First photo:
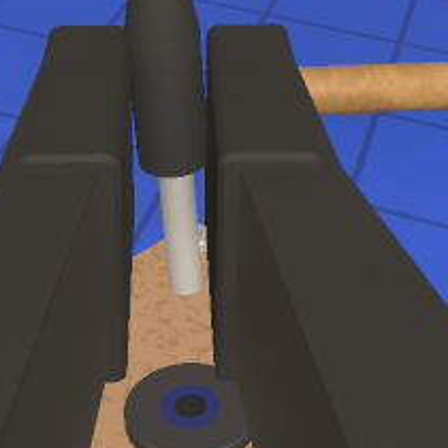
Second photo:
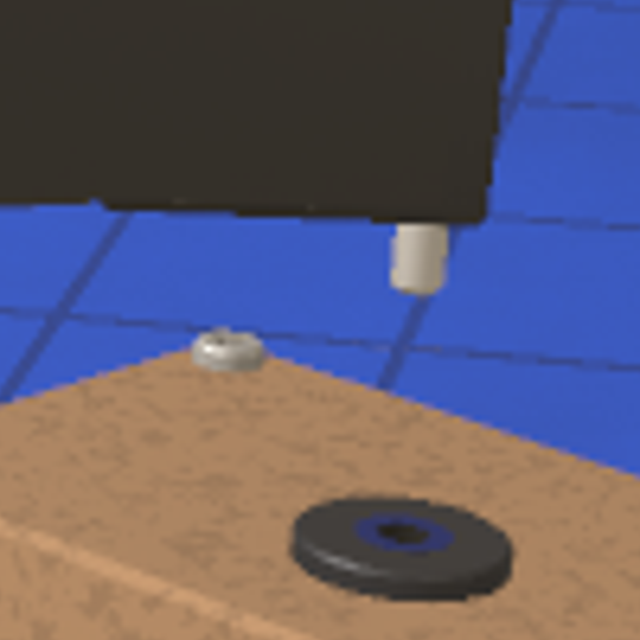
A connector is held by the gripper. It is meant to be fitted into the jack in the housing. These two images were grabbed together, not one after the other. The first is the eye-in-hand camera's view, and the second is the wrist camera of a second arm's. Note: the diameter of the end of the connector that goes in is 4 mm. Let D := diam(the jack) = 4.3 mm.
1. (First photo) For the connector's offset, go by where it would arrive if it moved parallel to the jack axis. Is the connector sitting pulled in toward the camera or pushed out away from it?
Pulled in toward the camera, 1 mm.
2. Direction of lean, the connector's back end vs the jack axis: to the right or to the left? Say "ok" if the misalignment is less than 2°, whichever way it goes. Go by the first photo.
Left
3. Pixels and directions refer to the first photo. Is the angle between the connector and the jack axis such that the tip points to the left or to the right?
Right
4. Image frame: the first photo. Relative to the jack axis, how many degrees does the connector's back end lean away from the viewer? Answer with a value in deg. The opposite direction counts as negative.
0
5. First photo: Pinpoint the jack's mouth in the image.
(190, 405)
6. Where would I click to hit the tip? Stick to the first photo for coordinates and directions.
(186, 289)
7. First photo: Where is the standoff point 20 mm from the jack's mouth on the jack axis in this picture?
(184, 282)
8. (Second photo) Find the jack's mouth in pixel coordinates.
(403, 533)
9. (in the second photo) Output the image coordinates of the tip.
(416, 291)
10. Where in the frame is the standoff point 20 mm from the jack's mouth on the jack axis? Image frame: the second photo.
(430, 288)
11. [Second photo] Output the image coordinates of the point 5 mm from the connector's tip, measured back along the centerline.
(422, 227)
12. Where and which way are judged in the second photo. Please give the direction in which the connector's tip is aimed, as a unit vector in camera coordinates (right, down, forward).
[-0.07, 0.96, 0.28]
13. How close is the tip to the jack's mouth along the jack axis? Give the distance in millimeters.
20 mm
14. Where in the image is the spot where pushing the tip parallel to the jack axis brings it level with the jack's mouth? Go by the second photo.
(389, 534)
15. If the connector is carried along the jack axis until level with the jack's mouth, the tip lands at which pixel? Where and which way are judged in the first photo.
(191, 412)
